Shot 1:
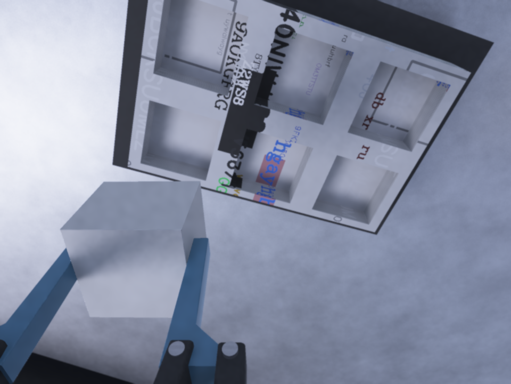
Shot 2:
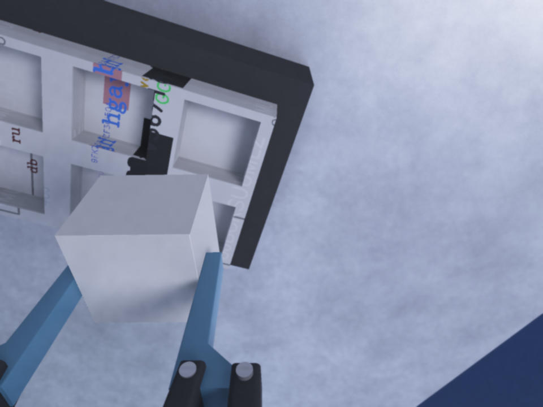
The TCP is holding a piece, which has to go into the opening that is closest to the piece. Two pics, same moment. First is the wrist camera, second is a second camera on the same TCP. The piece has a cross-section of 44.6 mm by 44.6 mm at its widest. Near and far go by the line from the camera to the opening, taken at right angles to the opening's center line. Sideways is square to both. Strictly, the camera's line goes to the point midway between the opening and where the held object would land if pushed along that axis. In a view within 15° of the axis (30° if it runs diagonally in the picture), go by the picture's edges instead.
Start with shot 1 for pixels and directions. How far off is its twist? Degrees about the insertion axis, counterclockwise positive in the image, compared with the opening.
+18.2
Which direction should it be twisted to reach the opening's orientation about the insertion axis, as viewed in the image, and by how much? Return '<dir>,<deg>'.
clockwise,18.2
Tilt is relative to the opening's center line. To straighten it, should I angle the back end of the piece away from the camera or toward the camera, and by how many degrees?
Away from the camera, 2.6 degrees
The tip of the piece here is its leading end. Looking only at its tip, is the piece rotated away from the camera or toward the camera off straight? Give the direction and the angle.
Away from the camera, 2.6°
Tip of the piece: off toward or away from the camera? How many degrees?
Away, 2.6°
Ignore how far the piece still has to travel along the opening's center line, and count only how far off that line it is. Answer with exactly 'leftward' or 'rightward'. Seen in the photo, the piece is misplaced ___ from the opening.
rightward
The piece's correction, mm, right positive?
-9 mm
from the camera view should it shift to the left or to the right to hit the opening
to the left
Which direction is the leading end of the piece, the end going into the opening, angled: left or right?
right
